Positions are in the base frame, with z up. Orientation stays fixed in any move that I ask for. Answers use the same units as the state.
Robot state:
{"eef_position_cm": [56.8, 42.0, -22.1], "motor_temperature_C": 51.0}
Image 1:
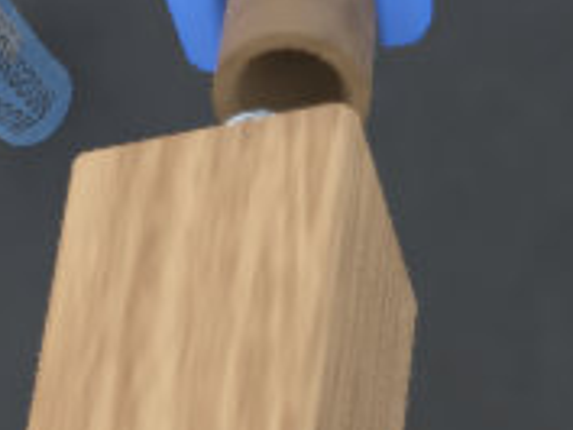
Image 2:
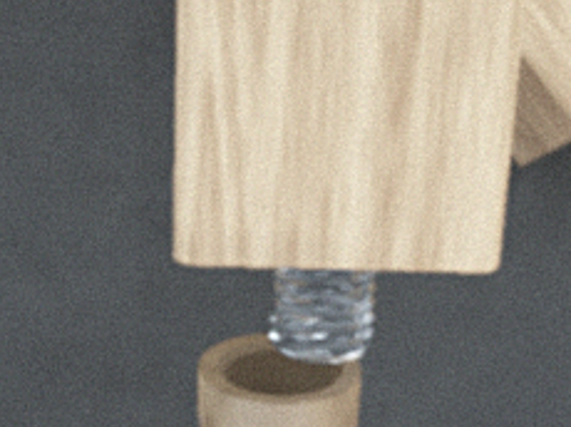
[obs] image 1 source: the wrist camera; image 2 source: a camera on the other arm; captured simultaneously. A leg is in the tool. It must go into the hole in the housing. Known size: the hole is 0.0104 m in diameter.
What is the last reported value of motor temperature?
51.0 C
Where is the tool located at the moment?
[56.8, 42.0, -22.1]
